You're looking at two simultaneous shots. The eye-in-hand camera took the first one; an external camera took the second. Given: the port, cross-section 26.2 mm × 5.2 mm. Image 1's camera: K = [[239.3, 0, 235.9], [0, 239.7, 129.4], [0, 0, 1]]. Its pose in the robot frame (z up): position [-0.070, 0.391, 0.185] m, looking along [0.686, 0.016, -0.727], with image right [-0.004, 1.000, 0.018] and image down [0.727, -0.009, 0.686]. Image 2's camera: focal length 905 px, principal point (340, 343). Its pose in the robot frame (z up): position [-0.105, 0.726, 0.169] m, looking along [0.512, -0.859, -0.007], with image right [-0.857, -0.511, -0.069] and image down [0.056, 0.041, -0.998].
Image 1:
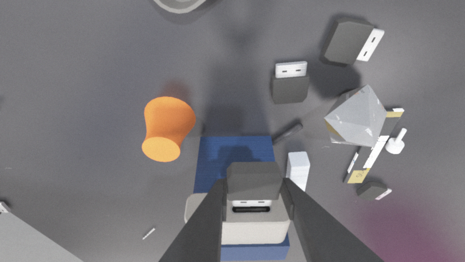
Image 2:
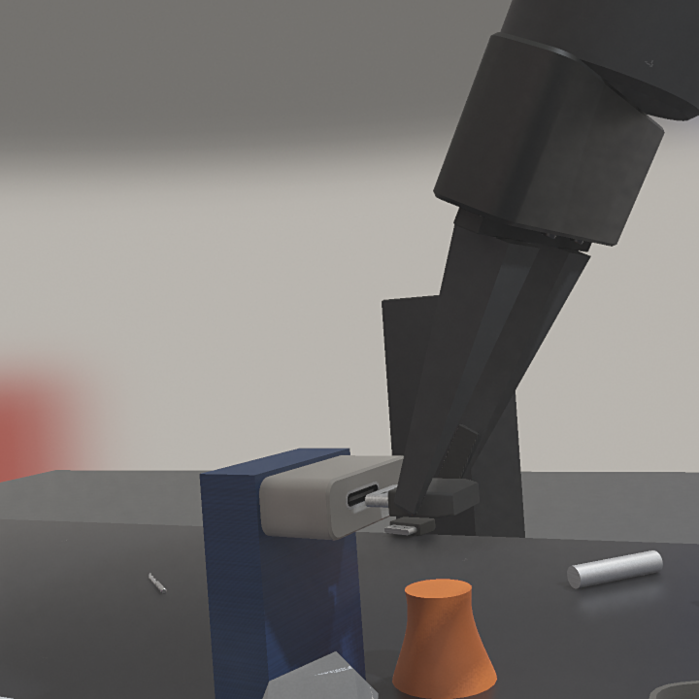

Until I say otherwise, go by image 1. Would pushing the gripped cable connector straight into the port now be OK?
Yes. It's lined up and straight, so guide it straight in.
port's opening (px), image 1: (251, 209)
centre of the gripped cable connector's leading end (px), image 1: (251, 203)
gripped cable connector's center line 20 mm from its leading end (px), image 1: (253, 186)
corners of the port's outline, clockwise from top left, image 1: (232, 205), (269, 205), (270, 212), (232, 212)
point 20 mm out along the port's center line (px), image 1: (252, 193)
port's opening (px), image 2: (363, 495)
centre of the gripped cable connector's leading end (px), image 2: (380, 495)
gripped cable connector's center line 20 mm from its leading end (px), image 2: (424, 497)
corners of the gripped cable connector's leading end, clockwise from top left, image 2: (364, 495), (393, 484), (394, 495), (365, 507)
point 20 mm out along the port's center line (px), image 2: (406, 496)
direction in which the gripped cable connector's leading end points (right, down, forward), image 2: [-0.86, 0.06, 0.51]
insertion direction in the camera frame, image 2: [-0.86, 0.06, 0.51]
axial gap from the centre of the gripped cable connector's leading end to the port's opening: 7.9 mm
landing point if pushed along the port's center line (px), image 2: (363, 495)
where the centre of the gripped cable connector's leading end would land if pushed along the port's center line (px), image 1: (251, 209)
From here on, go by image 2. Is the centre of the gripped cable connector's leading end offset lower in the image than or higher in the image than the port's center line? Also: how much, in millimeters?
0.0 mm
